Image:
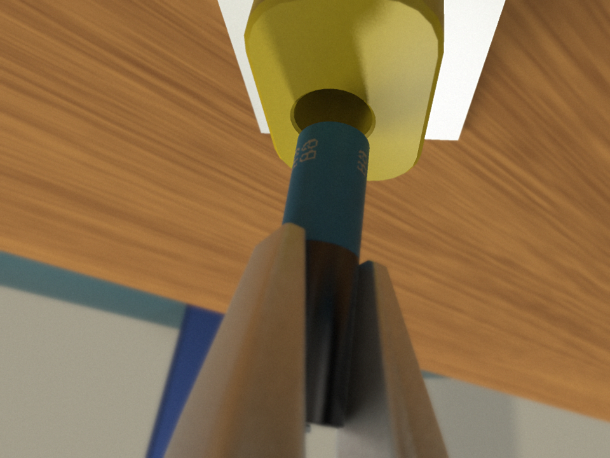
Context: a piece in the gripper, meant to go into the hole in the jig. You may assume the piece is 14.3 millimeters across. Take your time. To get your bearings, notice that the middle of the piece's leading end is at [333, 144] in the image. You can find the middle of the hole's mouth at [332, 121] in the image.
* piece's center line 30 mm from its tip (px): [313, 290]
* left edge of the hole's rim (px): [293, 115]
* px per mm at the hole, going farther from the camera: 3.3
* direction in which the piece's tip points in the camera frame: [0.14, -0.89, 0.43]
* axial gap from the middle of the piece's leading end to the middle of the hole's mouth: 6.1 mm
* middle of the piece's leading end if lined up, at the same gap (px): [329, 144]
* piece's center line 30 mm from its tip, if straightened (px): [313, 290]
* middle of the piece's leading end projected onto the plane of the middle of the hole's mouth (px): [336, 120]
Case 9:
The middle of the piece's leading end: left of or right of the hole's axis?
right
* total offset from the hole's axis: 0.9 mm
